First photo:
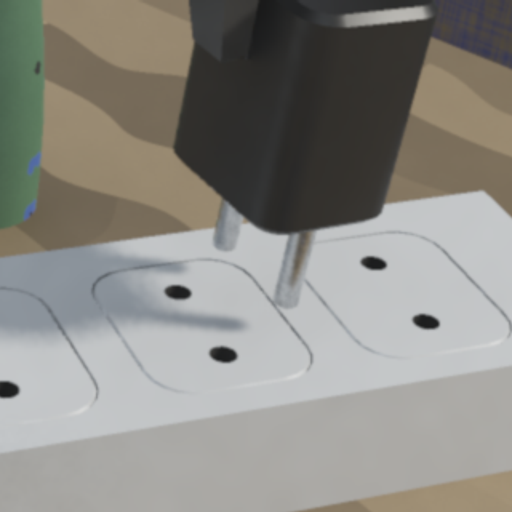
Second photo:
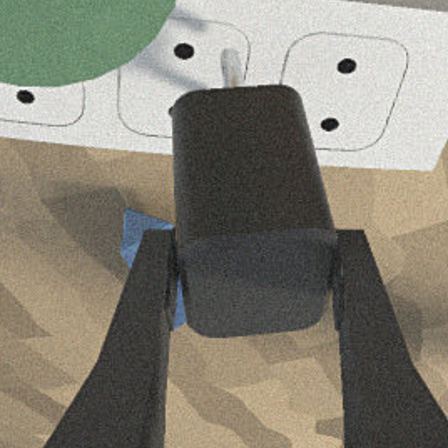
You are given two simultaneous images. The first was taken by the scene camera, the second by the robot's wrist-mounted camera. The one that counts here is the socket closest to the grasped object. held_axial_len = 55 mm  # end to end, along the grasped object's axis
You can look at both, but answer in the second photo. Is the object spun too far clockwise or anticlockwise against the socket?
anticlockwise

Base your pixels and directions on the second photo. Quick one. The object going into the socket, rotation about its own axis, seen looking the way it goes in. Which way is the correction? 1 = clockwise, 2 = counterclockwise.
1

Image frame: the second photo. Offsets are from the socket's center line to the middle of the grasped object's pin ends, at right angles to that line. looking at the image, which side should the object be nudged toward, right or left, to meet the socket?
left

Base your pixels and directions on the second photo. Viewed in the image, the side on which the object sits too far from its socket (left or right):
Right

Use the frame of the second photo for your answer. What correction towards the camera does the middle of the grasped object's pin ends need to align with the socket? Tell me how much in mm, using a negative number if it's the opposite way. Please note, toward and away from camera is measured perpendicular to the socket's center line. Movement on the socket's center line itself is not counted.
-3

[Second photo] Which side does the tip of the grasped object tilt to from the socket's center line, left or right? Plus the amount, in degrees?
Left, 4 deg

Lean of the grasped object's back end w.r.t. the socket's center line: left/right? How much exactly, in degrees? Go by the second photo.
Right, 4 deg
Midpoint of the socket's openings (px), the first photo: (200, 322)
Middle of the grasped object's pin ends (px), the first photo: (253, 274)
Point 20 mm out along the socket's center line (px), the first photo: (214, 222)
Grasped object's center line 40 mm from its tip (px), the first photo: (304, 62)
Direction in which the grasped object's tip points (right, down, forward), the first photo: [-0.13, 0.81, 0.57]
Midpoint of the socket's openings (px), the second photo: (180, 83)
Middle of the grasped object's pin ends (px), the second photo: (230, 87)
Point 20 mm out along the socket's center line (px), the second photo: (176, 142)
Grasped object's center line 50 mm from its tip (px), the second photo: (255, 268)
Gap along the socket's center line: 5 mm
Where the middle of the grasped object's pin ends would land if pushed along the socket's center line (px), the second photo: (230, 73)
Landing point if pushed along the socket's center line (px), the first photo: (249, 299)

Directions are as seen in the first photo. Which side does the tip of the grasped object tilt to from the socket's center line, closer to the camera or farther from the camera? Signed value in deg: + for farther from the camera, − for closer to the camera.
-2

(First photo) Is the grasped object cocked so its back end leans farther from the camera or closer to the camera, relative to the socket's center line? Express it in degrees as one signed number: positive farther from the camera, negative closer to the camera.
+2
